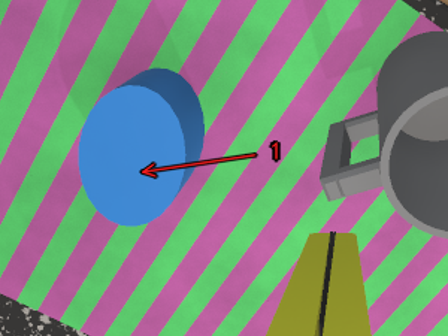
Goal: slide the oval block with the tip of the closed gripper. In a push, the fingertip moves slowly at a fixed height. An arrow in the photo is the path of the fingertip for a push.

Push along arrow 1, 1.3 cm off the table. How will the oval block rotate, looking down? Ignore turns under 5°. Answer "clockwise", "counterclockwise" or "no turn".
clockwise

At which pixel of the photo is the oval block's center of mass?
[144, 146]

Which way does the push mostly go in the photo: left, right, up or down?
left
